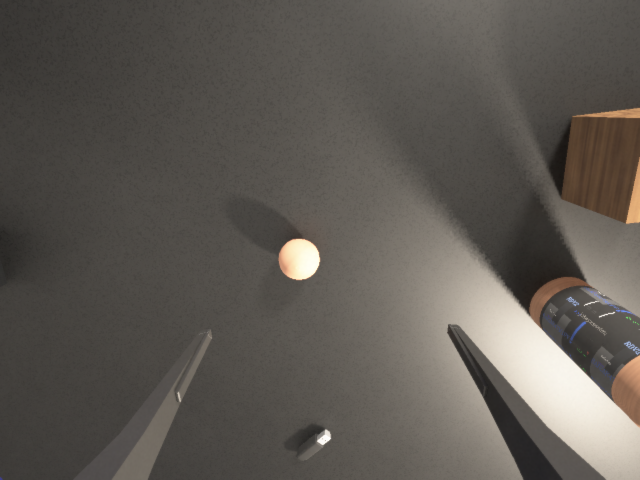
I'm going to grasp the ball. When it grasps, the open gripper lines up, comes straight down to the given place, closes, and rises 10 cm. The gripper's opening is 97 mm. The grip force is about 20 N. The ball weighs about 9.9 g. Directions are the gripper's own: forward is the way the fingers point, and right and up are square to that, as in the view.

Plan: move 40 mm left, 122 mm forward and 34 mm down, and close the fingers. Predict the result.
A finger catches its edge, and pushes it aside.

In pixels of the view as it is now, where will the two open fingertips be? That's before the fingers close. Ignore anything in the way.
(214, 275) and (338, 272)

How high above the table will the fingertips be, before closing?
19 mm

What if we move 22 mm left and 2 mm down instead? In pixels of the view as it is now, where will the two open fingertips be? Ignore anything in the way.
(160, 337) and (393, 333)

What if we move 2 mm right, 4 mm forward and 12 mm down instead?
(222, 349) and (445, 345)

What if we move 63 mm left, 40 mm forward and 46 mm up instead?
(93, 203) and (295, 197)

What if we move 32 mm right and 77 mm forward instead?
(299, 256) and (457, 252)
